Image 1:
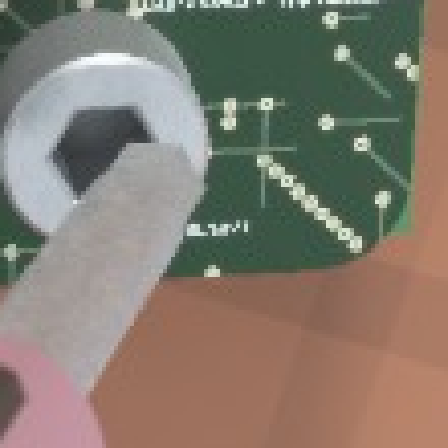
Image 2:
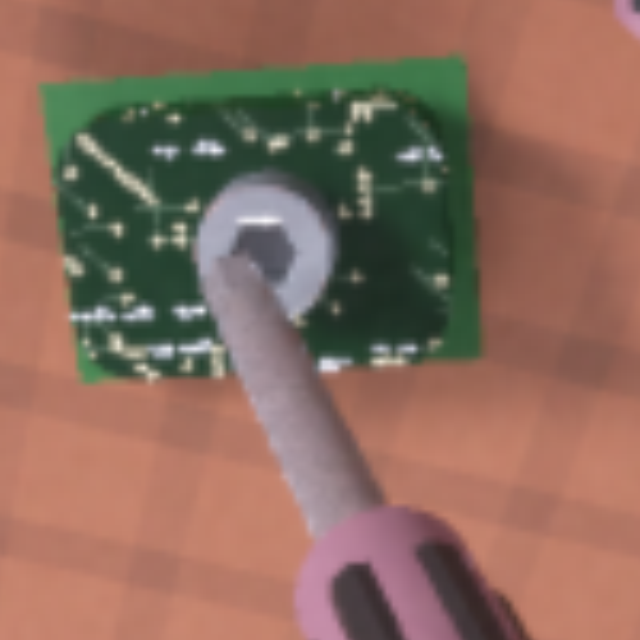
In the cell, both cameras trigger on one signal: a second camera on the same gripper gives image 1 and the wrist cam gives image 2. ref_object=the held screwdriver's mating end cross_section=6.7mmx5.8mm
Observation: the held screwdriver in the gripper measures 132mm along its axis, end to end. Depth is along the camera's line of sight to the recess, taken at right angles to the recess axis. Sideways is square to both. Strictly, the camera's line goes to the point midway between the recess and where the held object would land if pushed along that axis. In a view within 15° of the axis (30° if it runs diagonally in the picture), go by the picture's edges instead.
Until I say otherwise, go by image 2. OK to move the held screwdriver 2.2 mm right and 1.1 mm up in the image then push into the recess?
No. Swing the held screwdriver's back end 16 degrees left and 9 degrees up in the image, pivoting on its tip. Then make that move, and slide it straight in.
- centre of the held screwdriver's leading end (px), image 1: [155, 185]
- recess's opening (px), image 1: [104, 156]
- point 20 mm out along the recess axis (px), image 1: [141, 276]
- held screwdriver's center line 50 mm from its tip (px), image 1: [19, 383]
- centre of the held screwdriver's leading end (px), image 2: [233, 281]
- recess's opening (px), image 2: [263, 254]
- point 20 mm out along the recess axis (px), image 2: [242, 295]
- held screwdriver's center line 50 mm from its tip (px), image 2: [340, 499]
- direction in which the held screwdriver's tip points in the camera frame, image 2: [-0.24, -0.57, 0.79]
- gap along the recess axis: 7.9 mm
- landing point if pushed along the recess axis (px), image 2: [241, 265]
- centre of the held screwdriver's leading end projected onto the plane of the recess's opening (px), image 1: [140, 140]
